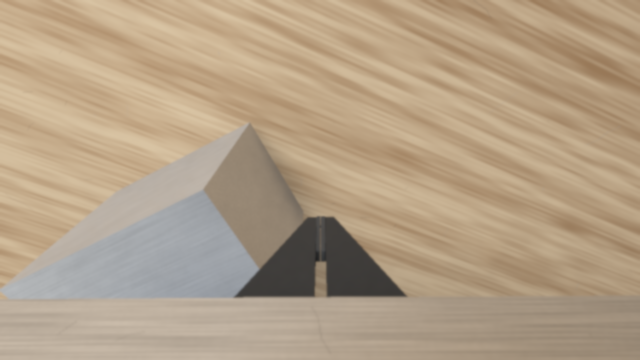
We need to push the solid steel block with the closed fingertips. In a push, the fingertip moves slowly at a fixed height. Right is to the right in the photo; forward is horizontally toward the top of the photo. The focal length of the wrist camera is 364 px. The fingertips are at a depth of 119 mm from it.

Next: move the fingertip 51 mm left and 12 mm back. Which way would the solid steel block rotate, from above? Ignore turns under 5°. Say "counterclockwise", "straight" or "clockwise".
counterclockwise
